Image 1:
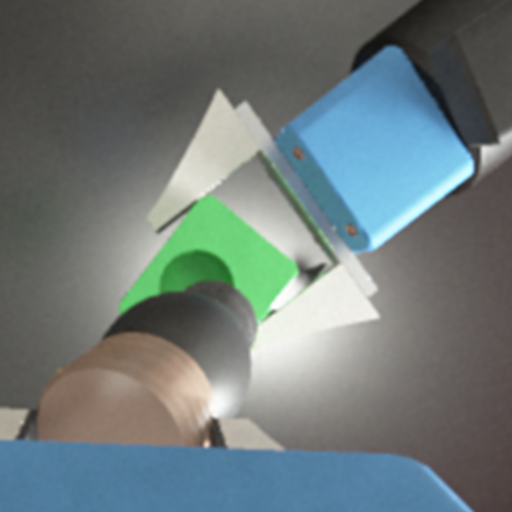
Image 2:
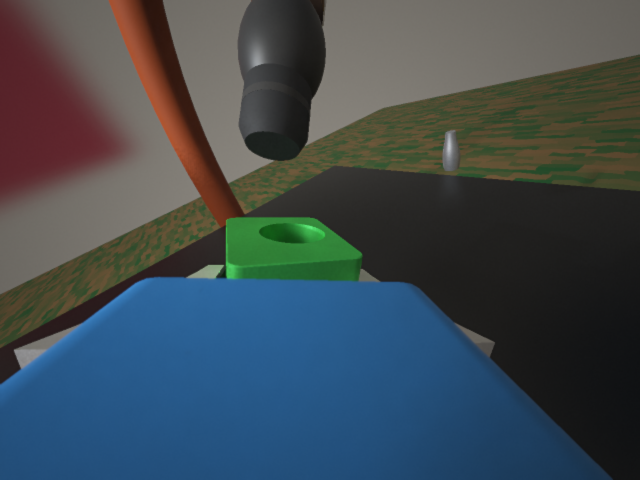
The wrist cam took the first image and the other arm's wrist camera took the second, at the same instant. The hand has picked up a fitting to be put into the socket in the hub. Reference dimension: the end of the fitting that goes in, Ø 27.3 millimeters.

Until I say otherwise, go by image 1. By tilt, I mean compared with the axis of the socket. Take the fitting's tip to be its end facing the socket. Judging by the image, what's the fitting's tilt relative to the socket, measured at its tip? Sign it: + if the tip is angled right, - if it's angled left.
23°

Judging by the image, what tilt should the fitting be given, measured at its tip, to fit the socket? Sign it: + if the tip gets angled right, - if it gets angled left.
-23°

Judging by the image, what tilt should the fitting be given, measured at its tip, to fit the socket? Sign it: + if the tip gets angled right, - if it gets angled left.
-23°

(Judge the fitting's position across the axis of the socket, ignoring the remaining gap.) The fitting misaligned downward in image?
Yes

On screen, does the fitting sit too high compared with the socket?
No

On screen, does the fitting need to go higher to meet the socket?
Yes

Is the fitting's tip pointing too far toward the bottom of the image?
No

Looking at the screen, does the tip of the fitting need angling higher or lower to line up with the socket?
Lower

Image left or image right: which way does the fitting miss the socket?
Image right
